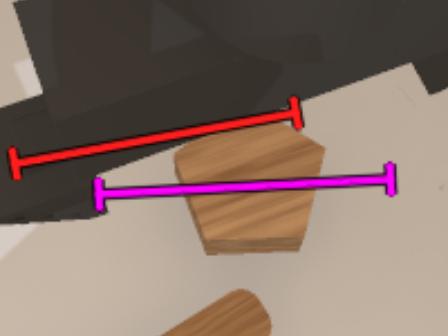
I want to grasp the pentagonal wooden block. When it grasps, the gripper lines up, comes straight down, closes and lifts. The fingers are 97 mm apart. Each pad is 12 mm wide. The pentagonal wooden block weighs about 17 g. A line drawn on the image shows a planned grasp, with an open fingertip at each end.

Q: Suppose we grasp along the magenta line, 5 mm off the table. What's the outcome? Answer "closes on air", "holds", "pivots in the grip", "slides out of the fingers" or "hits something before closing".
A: holds
